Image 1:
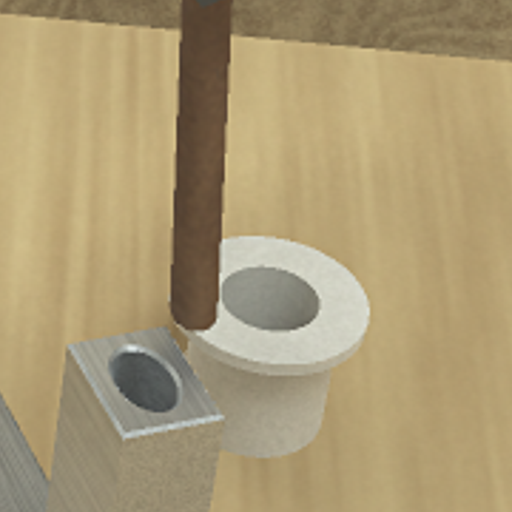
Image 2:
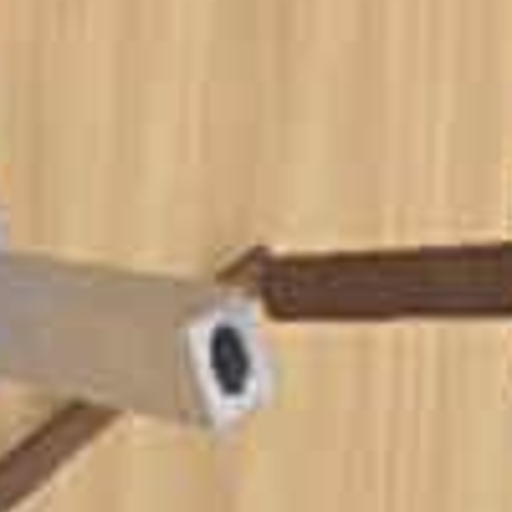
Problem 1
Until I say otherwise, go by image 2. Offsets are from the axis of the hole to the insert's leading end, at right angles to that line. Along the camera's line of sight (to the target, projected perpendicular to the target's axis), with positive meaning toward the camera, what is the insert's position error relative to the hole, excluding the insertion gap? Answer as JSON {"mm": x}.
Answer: {"mm": -2.9}
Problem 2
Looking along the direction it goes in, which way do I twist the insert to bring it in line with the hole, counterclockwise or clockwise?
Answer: Twist it 20° counterclockwise.
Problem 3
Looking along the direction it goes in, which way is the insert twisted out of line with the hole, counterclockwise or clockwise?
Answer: It's twisted 20° clockwise out of line.
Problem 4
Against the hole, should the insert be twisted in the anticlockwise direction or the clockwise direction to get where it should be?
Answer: anticlockwise
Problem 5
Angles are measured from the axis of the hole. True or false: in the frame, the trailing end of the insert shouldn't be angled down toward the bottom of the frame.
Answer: False
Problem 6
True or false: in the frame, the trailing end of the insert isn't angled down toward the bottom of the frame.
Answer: True
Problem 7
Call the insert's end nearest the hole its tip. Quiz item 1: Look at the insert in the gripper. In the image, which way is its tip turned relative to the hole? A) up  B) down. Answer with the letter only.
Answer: B
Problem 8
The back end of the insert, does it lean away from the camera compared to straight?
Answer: No
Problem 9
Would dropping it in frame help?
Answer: Yes
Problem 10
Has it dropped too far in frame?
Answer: No
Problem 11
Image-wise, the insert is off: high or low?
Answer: High
